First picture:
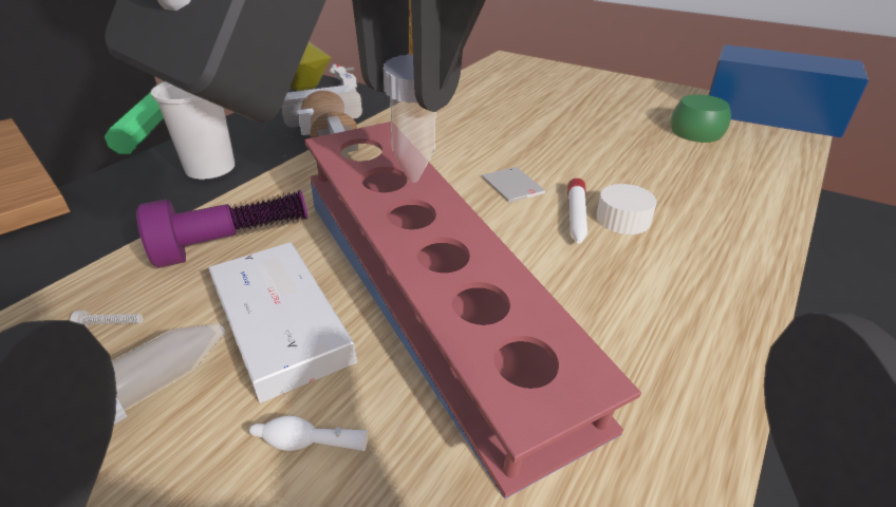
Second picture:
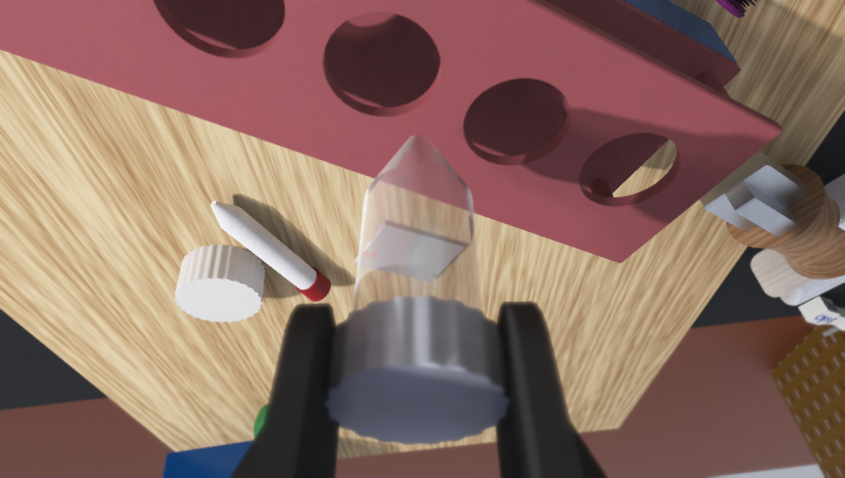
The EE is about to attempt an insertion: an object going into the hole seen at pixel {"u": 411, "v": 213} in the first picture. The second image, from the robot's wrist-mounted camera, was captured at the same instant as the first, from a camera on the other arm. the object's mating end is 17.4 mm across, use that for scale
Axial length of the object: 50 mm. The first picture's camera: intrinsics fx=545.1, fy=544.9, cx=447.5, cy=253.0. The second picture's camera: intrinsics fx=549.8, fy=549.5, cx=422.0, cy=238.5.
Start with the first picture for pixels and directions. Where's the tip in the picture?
(413, 179)
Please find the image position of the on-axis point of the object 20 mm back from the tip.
(413, 138)
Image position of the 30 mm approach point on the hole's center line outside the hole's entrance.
(411, 151)
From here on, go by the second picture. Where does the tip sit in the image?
(418, 144)
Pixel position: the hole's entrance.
(382, 68)
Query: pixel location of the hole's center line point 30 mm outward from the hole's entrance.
(374, 185)
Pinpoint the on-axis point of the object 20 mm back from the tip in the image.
(418, 225)
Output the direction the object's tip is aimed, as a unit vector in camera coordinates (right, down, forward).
[0.00, -0.74, 0.67]
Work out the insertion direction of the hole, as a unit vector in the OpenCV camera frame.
[-0.01, -0.76, 0.65]
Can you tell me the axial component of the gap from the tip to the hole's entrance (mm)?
9.5
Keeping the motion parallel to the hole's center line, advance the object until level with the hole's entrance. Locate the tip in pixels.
(418, 112)
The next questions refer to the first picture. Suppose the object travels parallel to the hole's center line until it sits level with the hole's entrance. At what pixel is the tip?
(413, 198)
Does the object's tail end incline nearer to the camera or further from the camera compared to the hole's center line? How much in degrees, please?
1° nearer
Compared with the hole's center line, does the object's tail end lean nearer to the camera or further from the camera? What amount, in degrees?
1° nearer
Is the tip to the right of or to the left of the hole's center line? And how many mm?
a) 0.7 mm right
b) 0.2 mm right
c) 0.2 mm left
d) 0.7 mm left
a
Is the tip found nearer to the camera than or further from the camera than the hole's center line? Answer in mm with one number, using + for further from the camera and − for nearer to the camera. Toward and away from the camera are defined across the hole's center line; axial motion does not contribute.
11.3
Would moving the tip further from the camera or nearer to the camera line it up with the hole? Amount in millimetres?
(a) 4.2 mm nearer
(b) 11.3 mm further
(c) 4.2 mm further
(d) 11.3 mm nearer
d
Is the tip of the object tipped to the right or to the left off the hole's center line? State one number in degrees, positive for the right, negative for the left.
0
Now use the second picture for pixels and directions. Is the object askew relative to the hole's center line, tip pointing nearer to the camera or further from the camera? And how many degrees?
1° further
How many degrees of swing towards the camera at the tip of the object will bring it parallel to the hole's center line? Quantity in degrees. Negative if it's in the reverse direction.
1
